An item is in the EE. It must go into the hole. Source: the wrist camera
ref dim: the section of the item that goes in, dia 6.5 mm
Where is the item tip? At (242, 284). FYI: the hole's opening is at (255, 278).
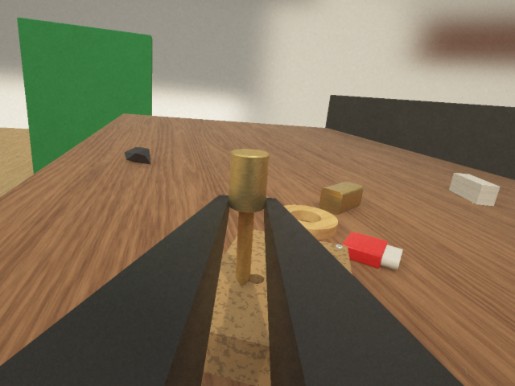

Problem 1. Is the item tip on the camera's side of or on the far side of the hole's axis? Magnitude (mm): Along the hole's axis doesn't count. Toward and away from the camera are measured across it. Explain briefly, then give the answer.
Lower end at (242, 284), hole at (255, 278)
Gap along the axis ≈ 1.1 mm
Pushed straight in, it lands at (242, 286)
Its miss has a component of 9.1 px towards the camera
Scale that way ≈ 1.28 px/mm
Offset = 9.1 / 1.28 = 7.1 mm
Final answer: Camera's side, 7.1 mm

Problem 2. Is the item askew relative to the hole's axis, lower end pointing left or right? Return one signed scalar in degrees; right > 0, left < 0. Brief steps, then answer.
Lower end at (242, 284)
50 mm back along its center line: (248, 175)
If it were straight, that would be at (252, 175)
The difference has a component of 4.0 px left
At about 2.52 px/mm, that's 4.0 / 2.52 = 1.6 mm
Its rear end leans asin(1.6 / 50) = 2° that way, so its lower end points right
Final answer: 2

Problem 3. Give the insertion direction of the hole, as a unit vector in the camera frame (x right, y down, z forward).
[-0.09, 0.95, 0.28]

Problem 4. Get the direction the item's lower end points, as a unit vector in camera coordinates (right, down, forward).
[-0.06, 0.96, 0.29]

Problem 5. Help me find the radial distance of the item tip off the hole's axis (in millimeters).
9.2 mm

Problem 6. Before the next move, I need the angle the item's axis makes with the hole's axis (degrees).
2°
